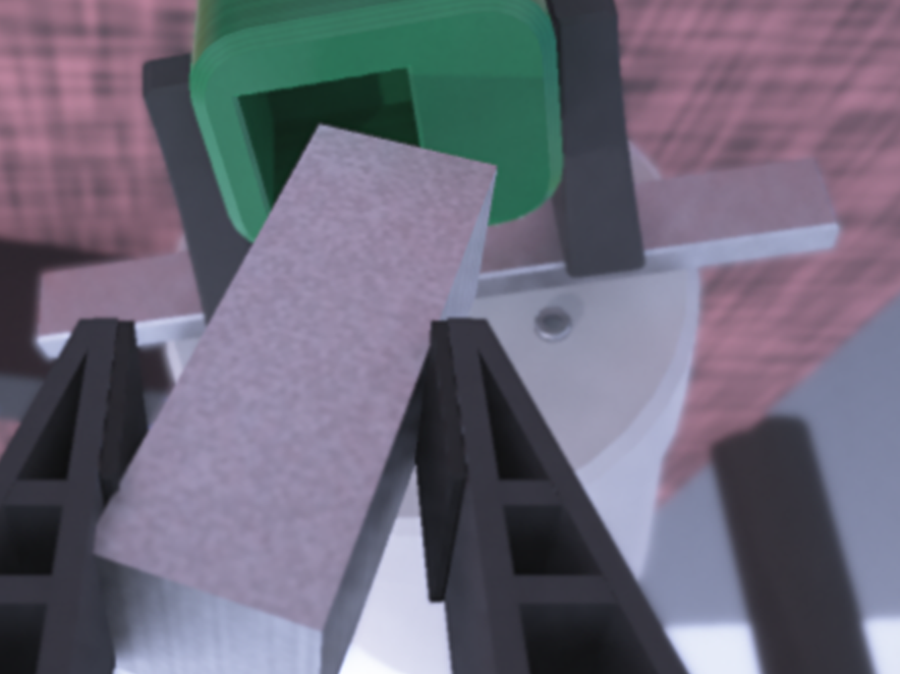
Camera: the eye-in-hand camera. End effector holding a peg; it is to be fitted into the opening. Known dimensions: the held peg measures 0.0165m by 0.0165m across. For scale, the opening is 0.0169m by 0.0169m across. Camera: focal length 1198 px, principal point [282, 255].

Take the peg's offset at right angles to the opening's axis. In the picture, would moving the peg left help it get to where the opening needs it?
Yes
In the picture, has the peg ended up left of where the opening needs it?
No
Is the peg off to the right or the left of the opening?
It's off to the right.
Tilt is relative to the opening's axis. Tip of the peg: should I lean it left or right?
Left.
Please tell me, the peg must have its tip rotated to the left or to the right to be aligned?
To the left.
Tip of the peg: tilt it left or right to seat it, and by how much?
Left by 20°
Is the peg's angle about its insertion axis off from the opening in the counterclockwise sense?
No.
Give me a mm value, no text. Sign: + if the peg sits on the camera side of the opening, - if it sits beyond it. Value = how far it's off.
1
